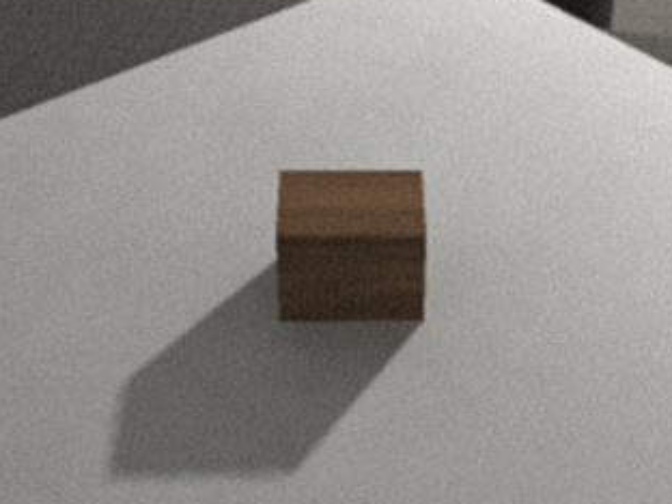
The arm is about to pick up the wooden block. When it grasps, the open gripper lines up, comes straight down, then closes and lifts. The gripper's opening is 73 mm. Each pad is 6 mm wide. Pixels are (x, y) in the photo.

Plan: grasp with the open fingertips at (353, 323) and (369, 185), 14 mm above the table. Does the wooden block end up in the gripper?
Yes
